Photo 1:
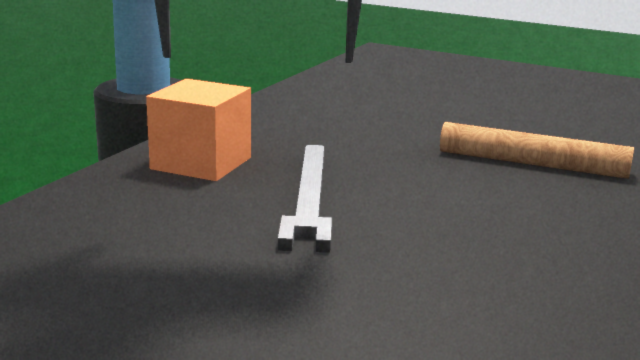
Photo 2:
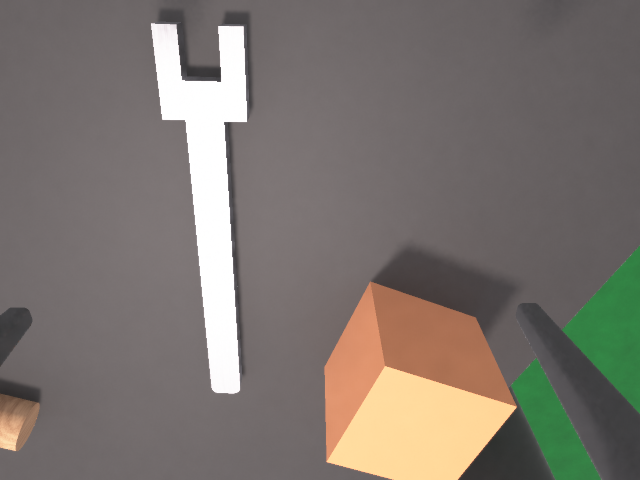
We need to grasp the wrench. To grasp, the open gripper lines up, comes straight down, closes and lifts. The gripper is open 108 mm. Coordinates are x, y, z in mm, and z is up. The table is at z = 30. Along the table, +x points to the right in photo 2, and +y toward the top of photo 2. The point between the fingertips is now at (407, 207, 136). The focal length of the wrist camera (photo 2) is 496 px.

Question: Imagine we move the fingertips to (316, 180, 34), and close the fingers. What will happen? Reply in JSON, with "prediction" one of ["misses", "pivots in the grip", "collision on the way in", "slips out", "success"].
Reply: {"prediction": "collision on the way in"}

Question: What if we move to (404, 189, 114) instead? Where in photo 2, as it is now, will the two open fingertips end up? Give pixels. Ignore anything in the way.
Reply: (76, 321) and (463, 318)
